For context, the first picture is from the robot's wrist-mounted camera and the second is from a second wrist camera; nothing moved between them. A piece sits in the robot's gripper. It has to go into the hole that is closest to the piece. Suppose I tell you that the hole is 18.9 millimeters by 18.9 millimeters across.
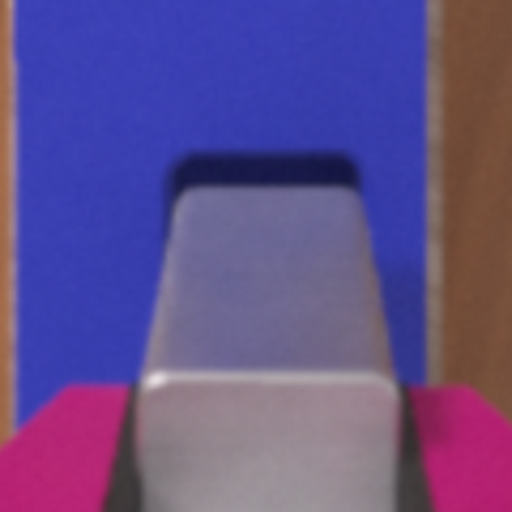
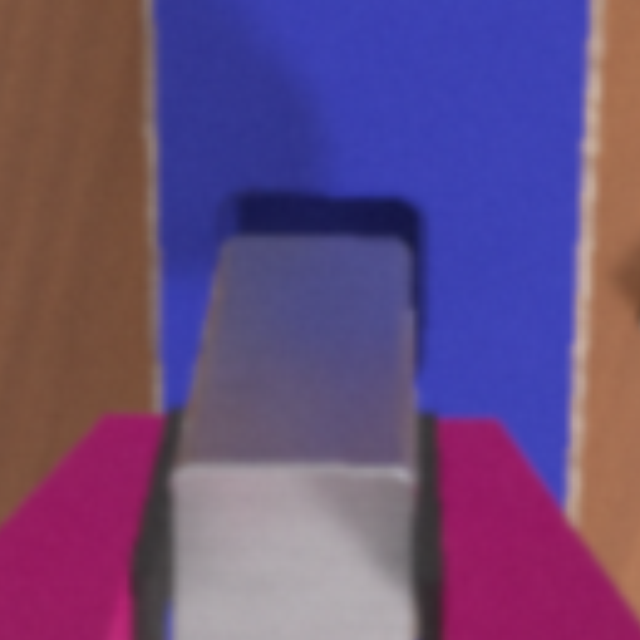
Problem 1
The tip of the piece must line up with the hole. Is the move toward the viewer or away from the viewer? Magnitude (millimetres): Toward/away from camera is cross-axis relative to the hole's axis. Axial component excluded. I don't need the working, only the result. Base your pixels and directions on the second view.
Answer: 0.0 mm
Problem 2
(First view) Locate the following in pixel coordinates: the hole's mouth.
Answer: (267, 253)
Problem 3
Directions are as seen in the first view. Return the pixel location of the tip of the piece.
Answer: (270, 280)
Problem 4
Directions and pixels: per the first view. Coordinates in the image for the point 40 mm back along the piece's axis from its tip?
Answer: (268, 449)
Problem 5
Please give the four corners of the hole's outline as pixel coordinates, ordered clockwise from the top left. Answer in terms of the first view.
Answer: (171, 158), (363, 158), (363, 348), (171, 348)
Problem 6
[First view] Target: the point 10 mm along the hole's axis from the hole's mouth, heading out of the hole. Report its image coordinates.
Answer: (267, 284)
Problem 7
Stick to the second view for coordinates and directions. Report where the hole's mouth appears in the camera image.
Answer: (321, 290)
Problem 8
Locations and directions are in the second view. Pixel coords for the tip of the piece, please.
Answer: (315, 324)
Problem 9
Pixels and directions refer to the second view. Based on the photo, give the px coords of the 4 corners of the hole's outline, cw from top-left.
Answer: (223, 197), (420, 200), (416, 381), (225, 378)
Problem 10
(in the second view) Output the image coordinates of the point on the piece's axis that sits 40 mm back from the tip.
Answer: (298, 519)
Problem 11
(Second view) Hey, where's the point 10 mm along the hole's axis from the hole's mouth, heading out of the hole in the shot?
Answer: (317, 328)
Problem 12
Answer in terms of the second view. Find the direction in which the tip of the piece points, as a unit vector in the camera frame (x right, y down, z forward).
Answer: [-0.01, -0.34, 0.94]
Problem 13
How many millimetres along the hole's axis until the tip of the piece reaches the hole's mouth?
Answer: 8.9 mm
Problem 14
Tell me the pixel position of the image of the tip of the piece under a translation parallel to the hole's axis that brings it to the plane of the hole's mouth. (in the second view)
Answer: (318, 290)
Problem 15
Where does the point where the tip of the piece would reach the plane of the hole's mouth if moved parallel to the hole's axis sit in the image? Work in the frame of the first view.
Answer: (270, 253)
